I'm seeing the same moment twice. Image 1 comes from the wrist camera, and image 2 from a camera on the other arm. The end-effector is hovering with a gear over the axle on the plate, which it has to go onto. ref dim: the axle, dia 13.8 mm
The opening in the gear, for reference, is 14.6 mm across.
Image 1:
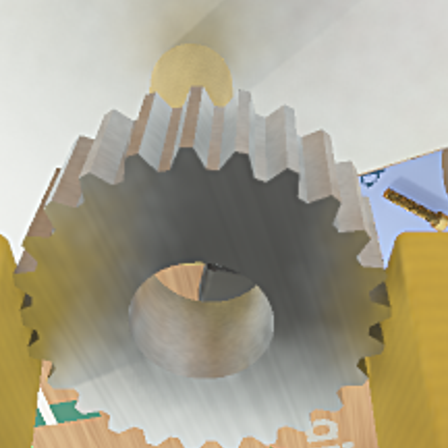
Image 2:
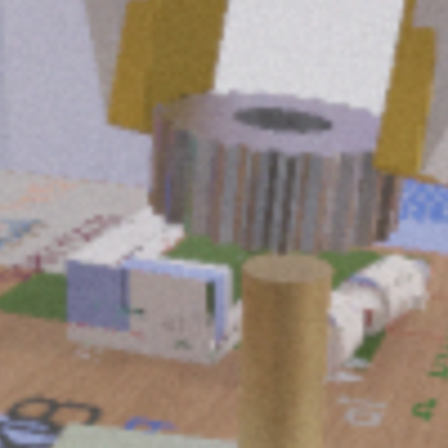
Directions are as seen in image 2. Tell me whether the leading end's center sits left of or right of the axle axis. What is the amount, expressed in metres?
left, 0.002 m
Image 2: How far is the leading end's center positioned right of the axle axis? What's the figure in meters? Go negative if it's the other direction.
-0.002
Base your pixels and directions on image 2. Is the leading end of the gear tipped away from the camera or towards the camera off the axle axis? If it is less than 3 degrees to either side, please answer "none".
none
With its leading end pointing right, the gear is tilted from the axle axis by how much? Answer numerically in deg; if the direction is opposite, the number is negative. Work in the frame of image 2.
-3
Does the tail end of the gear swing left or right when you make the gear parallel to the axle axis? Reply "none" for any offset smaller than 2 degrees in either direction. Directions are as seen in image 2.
left
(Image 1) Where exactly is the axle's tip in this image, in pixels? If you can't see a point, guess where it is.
(189, 218)
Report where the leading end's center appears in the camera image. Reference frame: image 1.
(208, 250)
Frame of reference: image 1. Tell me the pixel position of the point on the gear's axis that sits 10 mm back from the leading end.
(203, 301)
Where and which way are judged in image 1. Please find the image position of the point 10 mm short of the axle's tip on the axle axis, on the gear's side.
(188, 263)
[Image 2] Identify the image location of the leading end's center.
(273, 210)
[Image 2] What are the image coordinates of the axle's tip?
(287, 267)
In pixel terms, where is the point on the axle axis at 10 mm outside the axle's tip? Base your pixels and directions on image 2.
(290, 204)
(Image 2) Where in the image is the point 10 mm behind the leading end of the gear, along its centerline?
(280, 146)
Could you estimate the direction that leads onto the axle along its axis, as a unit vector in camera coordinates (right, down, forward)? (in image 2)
[-0.04, 0.93, 0.37]
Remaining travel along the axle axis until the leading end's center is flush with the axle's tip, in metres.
0.009 m
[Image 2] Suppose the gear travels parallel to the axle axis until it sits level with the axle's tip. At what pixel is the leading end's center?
(271, 266)
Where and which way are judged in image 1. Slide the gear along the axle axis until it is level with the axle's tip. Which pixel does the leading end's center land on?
(208, 211)
